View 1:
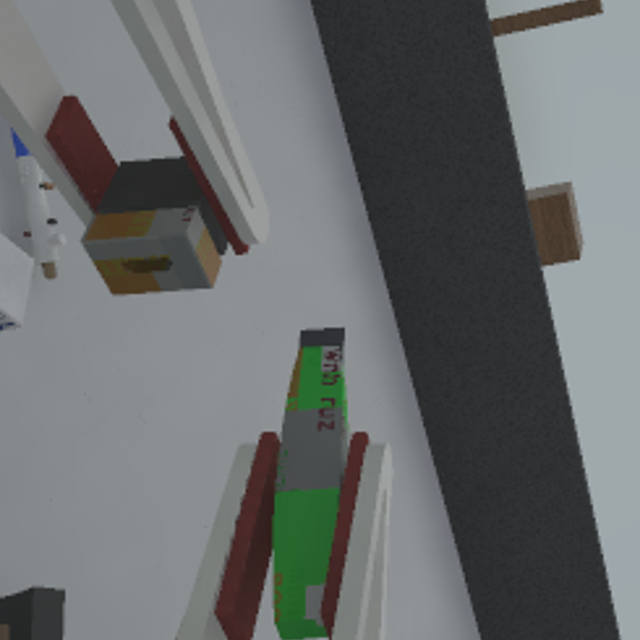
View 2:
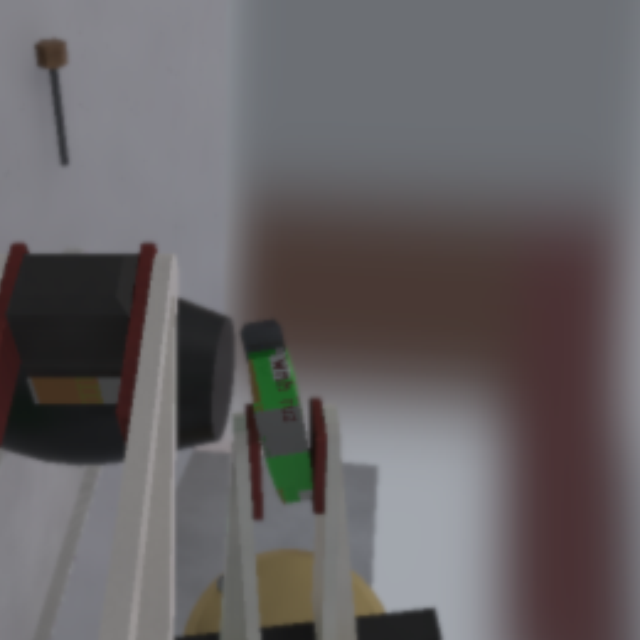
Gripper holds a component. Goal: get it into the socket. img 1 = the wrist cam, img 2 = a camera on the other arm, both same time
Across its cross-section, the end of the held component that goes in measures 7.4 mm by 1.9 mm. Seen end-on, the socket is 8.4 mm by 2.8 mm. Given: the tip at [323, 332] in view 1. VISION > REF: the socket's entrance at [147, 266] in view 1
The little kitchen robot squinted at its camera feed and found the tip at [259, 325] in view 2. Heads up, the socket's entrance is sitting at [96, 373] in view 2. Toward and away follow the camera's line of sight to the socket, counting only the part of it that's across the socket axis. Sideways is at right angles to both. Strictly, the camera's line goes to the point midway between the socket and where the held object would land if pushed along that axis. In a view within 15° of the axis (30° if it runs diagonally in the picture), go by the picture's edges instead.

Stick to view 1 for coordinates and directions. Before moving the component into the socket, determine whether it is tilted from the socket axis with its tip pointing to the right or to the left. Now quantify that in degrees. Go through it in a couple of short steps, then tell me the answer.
Tip at [323, 332]
50 mm back along its center line: [306, 585]
If it were straight, that would be at [265, 593]
The difference has a component of 34.2 px to the right
At about 7.52 px/mm, that's 34.2 / 7.52 = 4.5 mm
Its tail end leans asin(4.5 / 50) = 5° that way, so its tip points to the left
So: 5 degrees left

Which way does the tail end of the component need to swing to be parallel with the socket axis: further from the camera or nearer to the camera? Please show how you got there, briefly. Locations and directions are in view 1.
Tip at [323, 332]
50 mm back along its center line: [306, 585]
If it were straight, that would be at [265, 593]
The difference has a component of 14.4 px nearer to the camera
At about 3.85 px/mm, that's 14.4 / 3.85 = 3.7 mm
Its tail end leans asin(3.7 / 50) = 4° that way, so its tip points further from the camera
So: further

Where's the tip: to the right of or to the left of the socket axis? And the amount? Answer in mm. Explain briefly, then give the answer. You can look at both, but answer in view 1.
Tip at [323, 332], socket at [147, 266]
Gap along the axis ≈ 4.2 mm
Pushed straight in, it lands at [327, 315]
Its miss has a component of 185.7 px to the right
Scale that way ≈ 6.24 px/mm
Offset = 185.7 / 6.24 = 29.8 mm
So: 29.8 mm right
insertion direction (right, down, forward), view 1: [0.00, -0.74, 0.67]
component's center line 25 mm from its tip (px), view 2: [277, 407]
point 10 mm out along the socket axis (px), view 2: [105, 408]
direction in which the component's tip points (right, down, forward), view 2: [-0.12, -0.74, -0.66]
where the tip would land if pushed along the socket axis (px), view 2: [259, 309]
